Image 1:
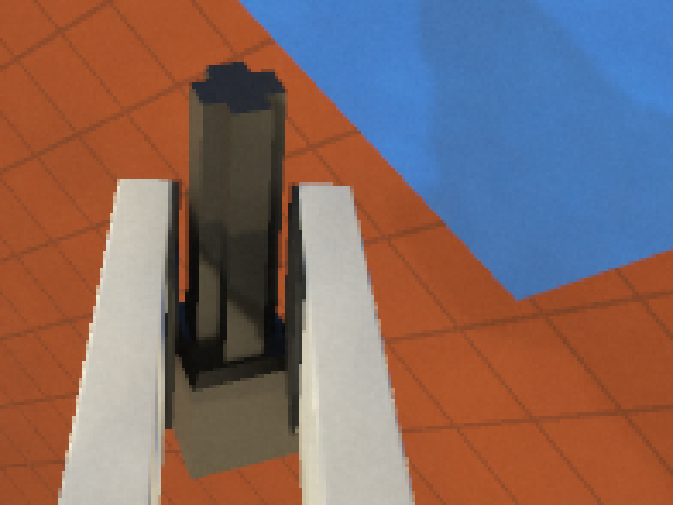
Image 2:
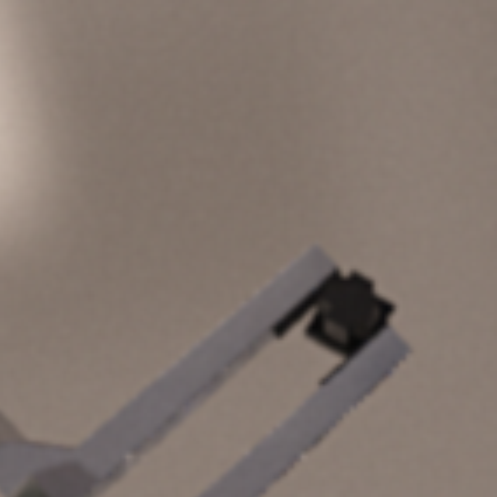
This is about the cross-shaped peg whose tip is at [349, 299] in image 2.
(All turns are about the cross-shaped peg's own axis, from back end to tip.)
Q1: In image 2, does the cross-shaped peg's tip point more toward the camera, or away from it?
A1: Toward
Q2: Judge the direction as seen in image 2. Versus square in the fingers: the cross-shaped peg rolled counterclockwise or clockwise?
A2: Counterclockwise
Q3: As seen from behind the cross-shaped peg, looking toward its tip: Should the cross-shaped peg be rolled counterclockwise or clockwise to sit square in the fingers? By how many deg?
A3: Counterclockwise, 18.6°
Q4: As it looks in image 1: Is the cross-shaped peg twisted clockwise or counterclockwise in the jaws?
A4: Counterclockwise
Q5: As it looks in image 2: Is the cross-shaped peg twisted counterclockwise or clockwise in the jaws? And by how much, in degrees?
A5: Counterclockwise, 18.6°
